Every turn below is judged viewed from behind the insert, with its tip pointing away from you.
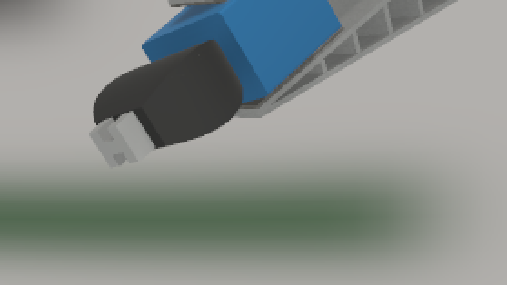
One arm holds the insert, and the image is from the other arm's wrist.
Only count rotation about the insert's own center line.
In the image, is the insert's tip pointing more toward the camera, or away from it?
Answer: toward

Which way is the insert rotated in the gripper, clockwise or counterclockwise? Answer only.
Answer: clockwise

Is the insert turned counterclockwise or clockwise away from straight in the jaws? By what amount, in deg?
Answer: clockwise, 16°
